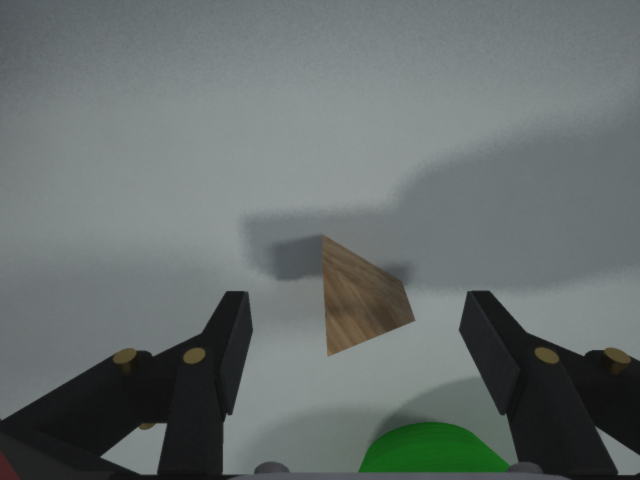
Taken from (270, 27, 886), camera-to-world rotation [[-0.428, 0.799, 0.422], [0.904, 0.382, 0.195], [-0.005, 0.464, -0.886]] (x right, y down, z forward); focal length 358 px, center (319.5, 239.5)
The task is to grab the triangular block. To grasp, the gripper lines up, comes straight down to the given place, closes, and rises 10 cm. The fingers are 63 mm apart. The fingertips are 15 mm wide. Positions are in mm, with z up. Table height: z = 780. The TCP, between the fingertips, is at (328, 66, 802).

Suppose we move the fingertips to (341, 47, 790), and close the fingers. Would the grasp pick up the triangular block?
No.

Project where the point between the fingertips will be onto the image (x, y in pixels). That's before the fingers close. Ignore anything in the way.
(283, 297)
